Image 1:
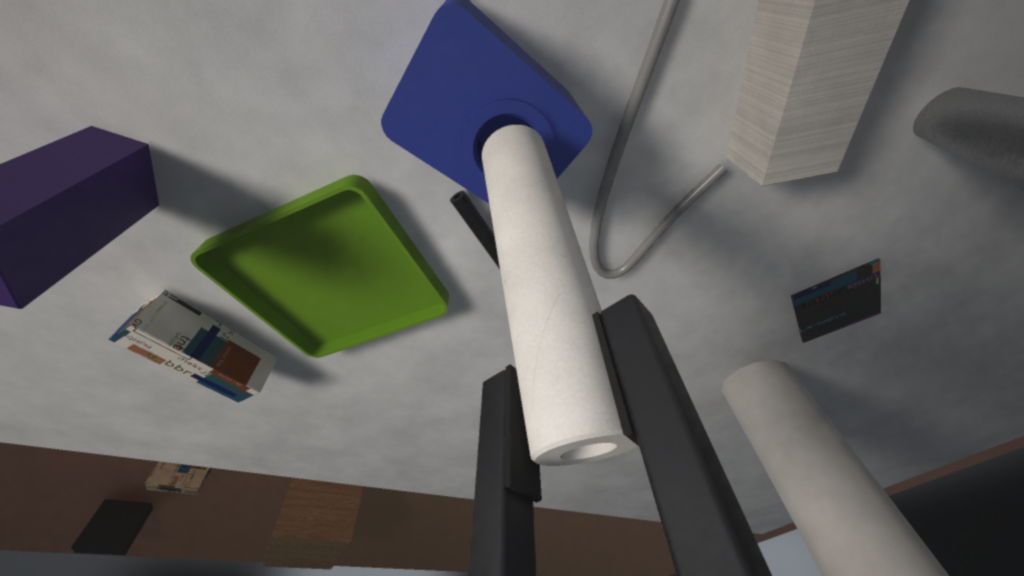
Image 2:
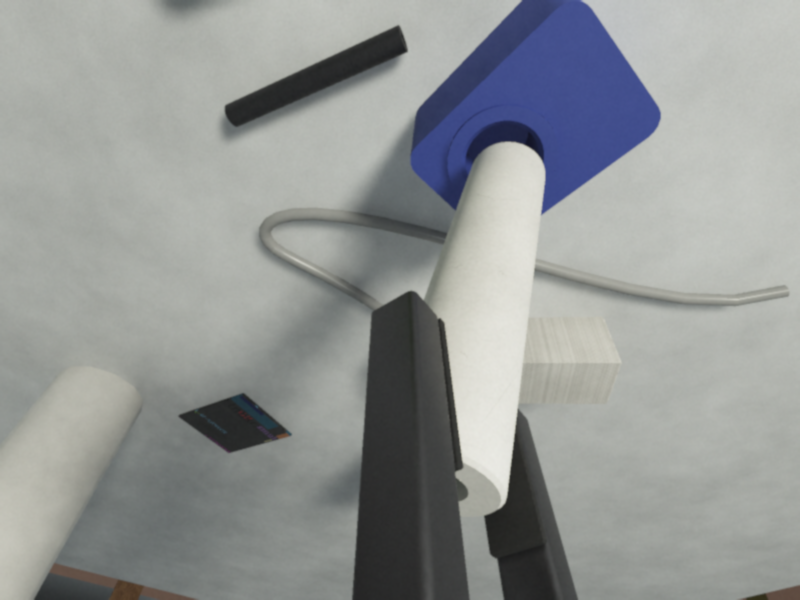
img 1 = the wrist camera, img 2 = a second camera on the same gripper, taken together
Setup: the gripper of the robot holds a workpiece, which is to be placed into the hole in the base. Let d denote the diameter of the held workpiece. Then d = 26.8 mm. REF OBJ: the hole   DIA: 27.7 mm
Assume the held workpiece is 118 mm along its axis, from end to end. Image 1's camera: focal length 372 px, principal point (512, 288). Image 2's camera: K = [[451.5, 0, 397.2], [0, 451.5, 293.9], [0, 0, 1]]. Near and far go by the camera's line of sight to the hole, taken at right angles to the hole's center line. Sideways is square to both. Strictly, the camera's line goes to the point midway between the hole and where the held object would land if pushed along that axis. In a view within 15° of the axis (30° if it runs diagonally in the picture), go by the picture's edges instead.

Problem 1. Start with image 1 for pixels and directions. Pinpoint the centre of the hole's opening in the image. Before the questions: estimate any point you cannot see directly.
(508, 150)
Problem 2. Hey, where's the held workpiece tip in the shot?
(513, 155)
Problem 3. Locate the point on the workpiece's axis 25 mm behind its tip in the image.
(523, 193)
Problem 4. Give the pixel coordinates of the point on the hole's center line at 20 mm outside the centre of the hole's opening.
(510, 169)
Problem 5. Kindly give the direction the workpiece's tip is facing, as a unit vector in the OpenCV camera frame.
[-0.14, -0.79, 0.59]
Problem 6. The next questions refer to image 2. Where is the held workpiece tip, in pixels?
(506, 177)
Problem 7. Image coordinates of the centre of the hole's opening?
(502, 161)
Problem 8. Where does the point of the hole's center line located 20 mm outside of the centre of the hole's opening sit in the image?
(508, 186)
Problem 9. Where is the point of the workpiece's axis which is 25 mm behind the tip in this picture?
(498, 213)
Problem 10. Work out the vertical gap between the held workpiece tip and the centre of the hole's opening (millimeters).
9 mm
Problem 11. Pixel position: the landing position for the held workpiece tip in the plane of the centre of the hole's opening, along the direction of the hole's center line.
(504, 166)
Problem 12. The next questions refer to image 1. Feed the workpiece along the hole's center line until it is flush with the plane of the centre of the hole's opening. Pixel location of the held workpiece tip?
(512, 147)
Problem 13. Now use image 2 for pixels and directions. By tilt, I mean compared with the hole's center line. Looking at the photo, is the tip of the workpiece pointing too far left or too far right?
It's pointing too far right.
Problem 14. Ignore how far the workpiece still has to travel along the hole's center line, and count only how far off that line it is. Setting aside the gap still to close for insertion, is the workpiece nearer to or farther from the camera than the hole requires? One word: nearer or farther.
farther
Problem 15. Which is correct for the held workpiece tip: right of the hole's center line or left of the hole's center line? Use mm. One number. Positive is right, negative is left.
0
